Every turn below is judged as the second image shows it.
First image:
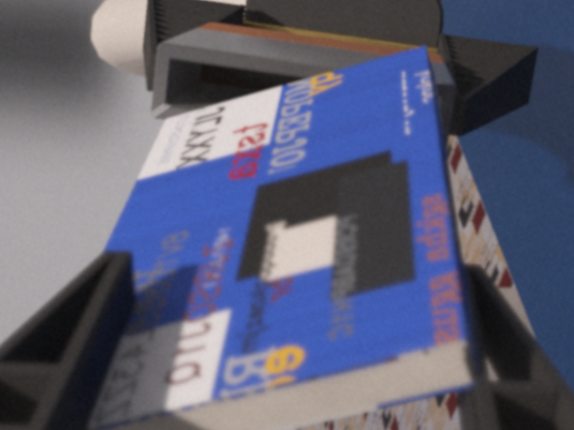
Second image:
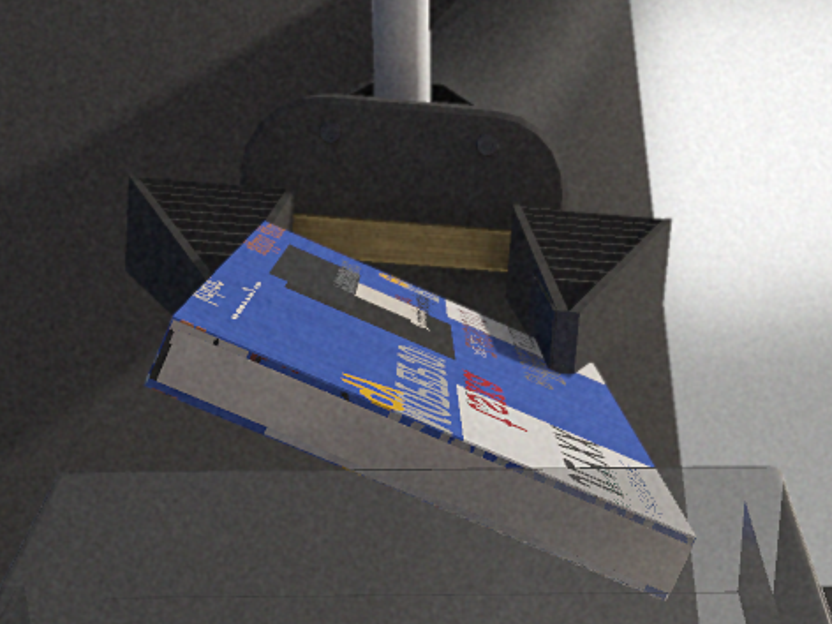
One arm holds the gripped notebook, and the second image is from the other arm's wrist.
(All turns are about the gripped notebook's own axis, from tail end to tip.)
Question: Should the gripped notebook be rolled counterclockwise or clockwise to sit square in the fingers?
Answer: counterclockwise
